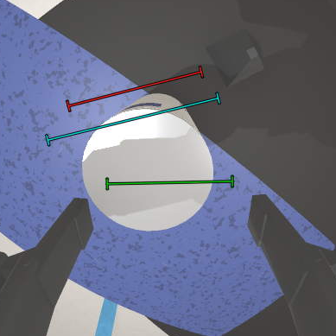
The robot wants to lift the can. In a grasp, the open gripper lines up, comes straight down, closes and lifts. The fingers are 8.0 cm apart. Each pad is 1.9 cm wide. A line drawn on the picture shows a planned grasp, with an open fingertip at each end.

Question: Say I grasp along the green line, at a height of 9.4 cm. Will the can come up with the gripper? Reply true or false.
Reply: false
